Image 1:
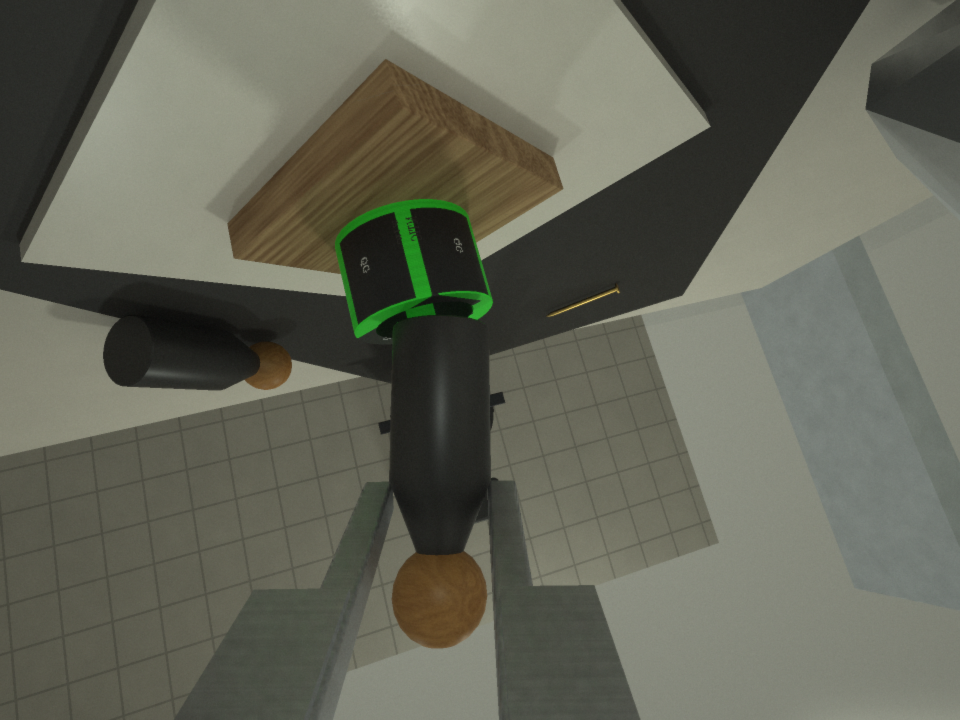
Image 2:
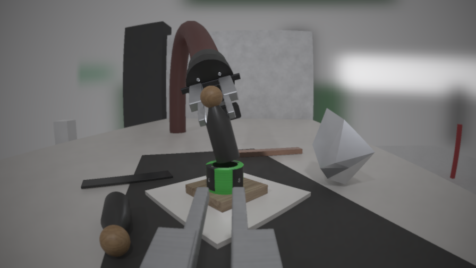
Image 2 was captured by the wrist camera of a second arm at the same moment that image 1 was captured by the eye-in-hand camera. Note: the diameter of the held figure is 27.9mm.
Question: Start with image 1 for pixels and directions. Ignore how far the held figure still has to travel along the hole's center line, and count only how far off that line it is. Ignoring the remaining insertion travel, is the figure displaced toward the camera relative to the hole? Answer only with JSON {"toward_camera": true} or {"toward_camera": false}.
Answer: {"toward_camera": true}
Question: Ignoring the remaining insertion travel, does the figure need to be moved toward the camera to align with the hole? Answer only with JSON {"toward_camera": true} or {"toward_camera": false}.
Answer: {"toward_camera": false}
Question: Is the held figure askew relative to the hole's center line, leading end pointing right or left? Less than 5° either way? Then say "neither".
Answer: right
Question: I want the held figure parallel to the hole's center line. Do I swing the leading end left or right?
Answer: left
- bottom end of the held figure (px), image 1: x=441, y=328
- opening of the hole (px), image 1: x=425, y=321
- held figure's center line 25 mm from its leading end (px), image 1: x=440, y=413
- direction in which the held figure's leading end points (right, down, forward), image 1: [-0.01, -0.98, 0.20]
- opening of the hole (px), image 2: x=224, y=164
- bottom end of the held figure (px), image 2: x=228, y=159
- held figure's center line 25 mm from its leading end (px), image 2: x=222, y=138
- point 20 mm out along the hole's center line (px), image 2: x=224, y=146
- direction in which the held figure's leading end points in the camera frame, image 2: [0.25, 0.96, 0.15]
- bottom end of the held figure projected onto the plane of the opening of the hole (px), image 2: x=228, y=163
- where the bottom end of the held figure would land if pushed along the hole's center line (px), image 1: x=437, y=313
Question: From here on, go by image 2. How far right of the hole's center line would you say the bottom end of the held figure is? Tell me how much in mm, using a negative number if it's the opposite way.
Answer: 4.0
